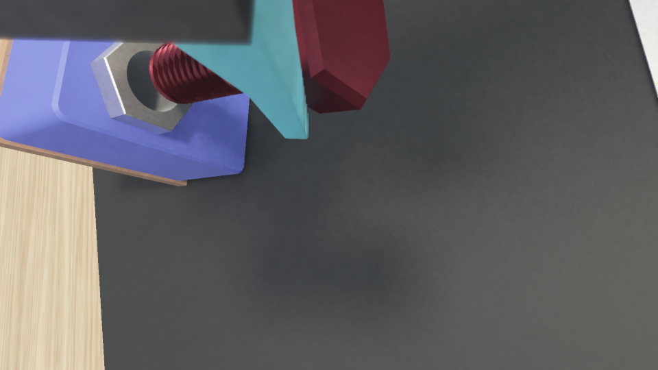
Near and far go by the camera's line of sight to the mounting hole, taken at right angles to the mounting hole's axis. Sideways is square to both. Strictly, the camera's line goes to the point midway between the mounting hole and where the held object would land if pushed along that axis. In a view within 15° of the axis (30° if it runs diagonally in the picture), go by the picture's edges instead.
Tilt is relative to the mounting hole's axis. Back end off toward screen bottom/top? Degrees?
Toward screen bottom, 2°

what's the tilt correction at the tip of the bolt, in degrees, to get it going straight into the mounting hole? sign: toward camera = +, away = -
+10°

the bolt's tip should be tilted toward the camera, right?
yes

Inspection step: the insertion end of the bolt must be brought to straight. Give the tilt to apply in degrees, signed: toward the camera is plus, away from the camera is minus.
10°

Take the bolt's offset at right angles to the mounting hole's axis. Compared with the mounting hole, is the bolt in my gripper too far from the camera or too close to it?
It's too close to the camera.

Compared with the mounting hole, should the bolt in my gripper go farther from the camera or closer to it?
It should go farther from the camera.
